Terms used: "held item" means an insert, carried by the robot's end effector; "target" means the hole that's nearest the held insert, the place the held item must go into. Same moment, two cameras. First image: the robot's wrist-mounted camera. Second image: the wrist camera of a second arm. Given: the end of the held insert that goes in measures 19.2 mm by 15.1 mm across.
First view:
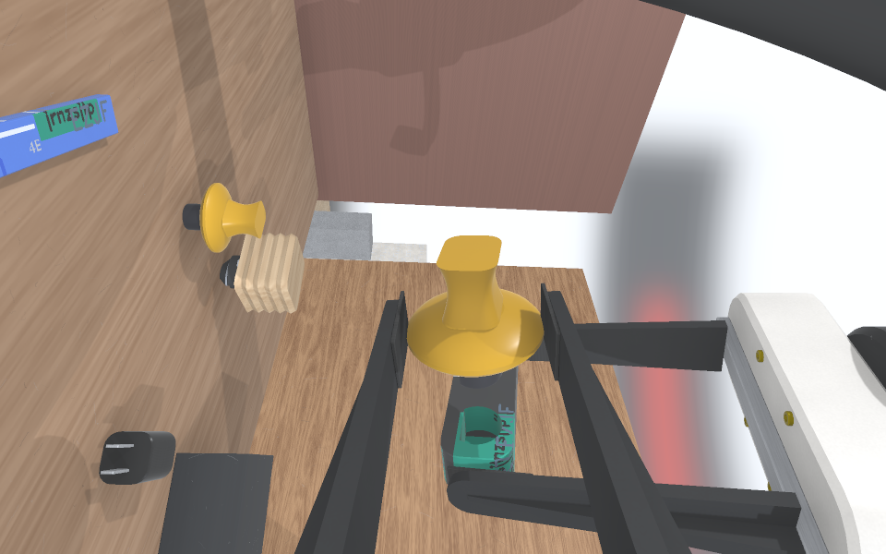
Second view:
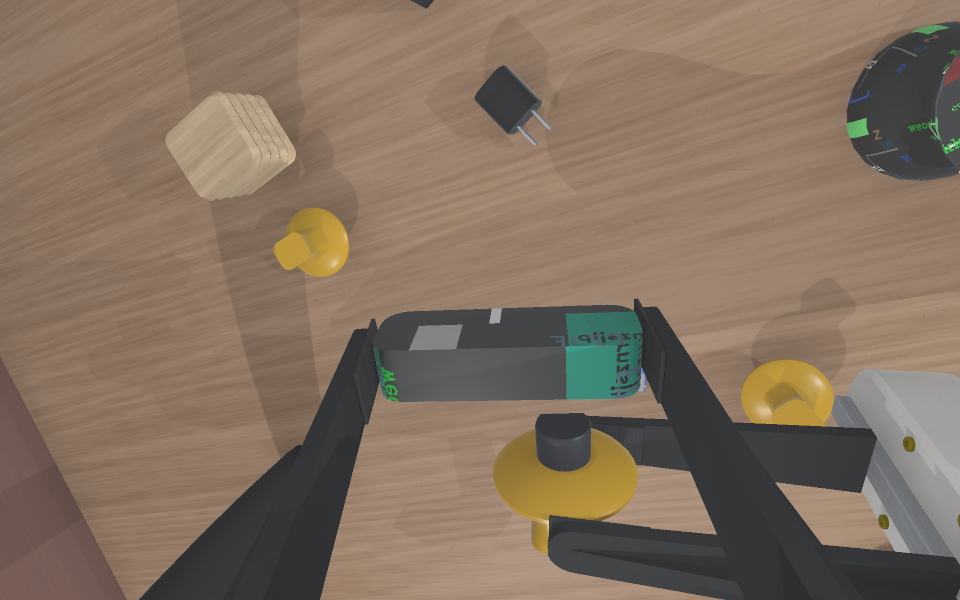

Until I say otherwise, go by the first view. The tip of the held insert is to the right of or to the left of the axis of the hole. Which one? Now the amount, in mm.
1.6 mm right
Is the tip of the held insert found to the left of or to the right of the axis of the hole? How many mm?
1.6 mm right
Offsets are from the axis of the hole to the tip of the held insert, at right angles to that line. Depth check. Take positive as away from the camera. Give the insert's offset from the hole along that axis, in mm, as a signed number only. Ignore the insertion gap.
+8.1
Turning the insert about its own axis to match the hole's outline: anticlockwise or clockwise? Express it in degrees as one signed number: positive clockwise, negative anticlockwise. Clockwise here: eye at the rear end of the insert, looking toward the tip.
-1.7
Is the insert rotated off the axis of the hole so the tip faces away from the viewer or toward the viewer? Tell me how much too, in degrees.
0.0°
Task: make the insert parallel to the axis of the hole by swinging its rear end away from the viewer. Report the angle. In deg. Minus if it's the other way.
0.0
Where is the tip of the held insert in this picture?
[477, 372]
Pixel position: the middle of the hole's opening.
[476, 424]
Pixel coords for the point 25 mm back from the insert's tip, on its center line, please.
[474, 318]
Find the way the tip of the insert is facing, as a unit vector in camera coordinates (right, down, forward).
[0.08, 0.87, 0.49]
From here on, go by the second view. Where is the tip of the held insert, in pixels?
[562, 422]
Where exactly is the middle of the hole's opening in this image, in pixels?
[586, 374]
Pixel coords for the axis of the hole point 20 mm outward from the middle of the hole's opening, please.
[586, 423]
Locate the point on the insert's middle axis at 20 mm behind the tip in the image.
[563, 467]
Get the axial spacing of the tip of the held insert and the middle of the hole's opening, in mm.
19.0
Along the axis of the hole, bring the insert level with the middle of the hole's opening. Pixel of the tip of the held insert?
[561, 375]
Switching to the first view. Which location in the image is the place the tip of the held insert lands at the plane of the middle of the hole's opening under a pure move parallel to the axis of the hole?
[479, 409]
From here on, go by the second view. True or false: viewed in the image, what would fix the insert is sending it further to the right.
True
